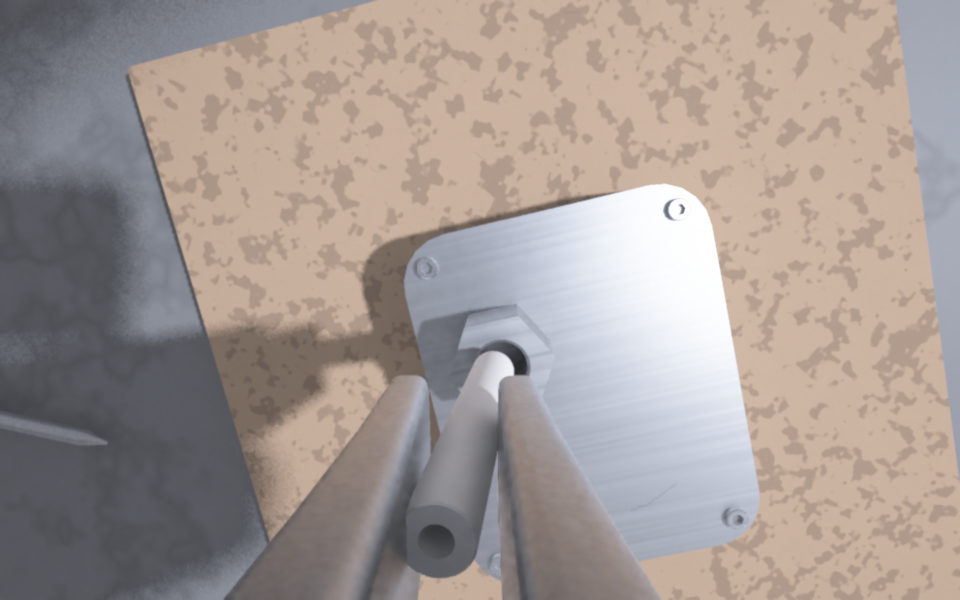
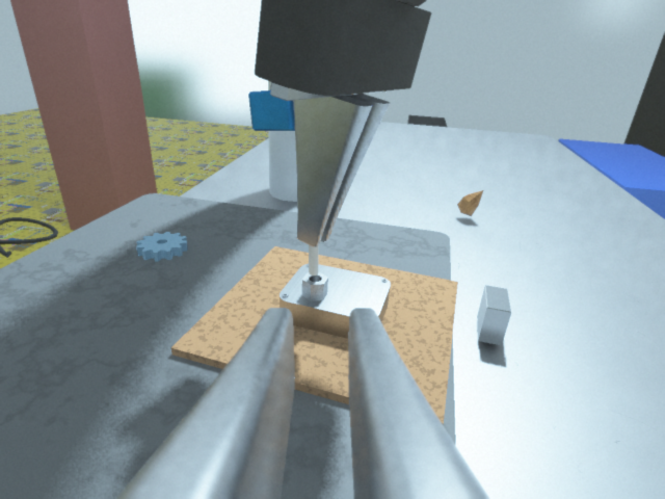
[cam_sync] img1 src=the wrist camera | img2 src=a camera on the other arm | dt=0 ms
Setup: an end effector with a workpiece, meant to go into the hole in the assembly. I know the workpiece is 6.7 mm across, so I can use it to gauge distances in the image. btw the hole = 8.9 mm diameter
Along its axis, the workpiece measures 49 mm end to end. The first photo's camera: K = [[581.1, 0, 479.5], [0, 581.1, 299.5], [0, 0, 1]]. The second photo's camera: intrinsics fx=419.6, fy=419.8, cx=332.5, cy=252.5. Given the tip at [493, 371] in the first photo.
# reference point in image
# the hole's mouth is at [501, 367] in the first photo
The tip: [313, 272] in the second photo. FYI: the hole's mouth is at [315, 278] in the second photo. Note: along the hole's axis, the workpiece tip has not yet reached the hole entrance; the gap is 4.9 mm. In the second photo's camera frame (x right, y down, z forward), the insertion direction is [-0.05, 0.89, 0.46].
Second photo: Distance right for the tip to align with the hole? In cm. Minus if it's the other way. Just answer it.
0.1

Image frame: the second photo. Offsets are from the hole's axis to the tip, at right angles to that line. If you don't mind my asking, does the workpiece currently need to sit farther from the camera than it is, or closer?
farther

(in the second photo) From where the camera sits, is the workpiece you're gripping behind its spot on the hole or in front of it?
In front

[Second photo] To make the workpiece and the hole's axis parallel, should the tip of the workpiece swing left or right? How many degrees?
left, 2 degrees

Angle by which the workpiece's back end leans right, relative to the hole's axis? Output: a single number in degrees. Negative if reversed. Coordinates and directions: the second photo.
-2

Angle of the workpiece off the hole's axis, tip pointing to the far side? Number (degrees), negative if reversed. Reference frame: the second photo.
4
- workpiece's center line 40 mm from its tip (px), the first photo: [454, 486]
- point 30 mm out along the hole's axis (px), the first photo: [501, 431]
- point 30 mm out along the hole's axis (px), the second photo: [316, 240]
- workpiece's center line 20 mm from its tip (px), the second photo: [313, 248]
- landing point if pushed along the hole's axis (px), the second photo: [313, 278]
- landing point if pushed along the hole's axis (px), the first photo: [493, 363]

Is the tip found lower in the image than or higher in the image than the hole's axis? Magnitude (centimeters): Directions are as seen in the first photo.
higher, 0.1 cm

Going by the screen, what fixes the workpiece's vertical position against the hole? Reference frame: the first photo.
Bring it lower
